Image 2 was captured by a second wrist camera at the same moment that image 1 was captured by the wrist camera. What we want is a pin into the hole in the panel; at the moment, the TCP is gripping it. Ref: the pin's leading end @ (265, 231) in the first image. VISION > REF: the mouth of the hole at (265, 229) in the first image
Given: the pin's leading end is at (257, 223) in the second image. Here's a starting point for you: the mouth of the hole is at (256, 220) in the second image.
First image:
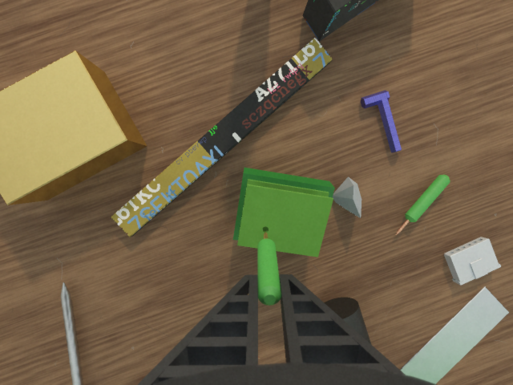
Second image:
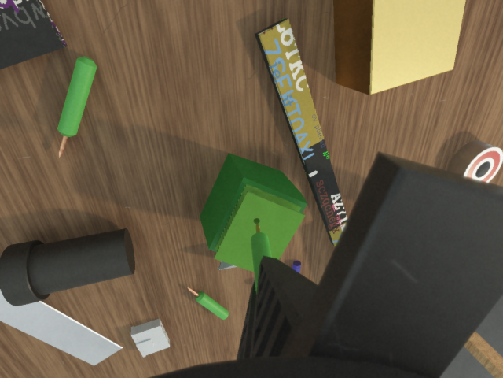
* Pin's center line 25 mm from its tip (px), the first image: (267, 259)
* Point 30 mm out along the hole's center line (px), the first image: (267, 262)
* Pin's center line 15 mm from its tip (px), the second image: (259, 240)
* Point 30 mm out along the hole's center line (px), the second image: (262, 257)
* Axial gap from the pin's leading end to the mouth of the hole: 0.3 cm
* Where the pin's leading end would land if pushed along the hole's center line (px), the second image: (256, 220)
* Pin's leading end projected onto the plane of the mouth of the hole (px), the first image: (265, 229)
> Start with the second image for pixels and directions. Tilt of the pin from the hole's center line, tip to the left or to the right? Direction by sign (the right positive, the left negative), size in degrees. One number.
0
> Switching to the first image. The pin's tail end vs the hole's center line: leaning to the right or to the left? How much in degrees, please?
0°
